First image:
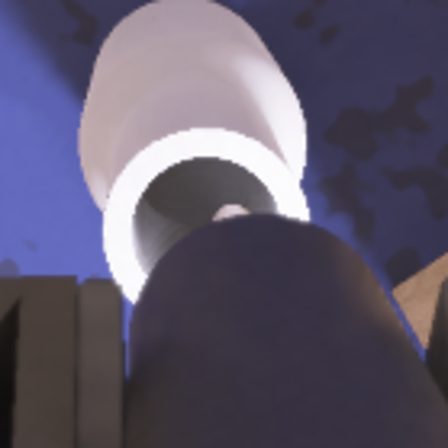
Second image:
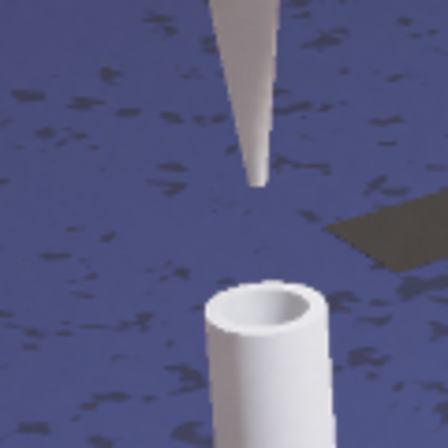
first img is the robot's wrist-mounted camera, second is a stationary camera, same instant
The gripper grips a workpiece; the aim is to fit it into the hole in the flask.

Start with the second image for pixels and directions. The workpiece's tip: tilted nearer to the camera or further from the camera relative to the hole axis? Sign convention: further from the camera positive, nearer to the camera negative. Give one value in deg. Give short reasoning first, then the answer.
Tip at (257, 183)
20 mm back along its center line: (246, 32)
If it were straight, that would be at (246, 32)
The difference has a component of 0.0 px further from the camera
At about 3.07 px/mm, that's 0.0 / 3.07 = 0.0 mm
Its tail end leans asin(0.0 / 20) = 0° that way
Answer: 0
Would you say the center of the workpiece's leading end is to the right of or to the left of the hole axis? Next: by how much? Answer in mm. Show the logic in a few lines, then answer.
Tip at (257, 183), hole at (265, 308)
Gap along the axis ≈ 15.1 mm
Pushed straight in, it lands at (265, 294)
Its miss has a component of 1.2 px to the right
Scale that way ≈ 7.92 px/mm
Offset = 1.2 / 7.92 = 0.2 mm
Answer: 0.2 mm right
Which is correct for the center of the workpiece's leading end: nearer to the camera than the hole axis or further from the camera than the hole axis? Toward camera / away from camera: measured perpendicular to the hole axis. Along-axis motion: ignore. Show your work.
Tip at (257, 183), hole at (265, 308)
Gap along the axis ≈ 15.1 mm
Pushed straight in, it lands at (265, 294)
Its miss has a component of 13.1 px further from the camera
Scale that way ≈ 3.33 px/mm
Offset = 13.1 / 3.33 = 3.9 mm
Answer: further
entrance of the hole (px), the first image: (206, 231)
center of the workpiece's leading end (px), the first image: (231, 220)
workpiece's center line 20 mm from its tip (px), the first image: (248, 289)
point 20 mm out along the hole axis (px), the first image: (216, 293)
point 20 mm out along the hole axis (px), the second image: (254, 159)
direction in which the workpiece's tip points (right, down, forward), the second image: [0.03, 0.83, 0.55]
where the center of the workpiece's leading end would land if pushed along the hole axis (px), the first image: (222, 181)
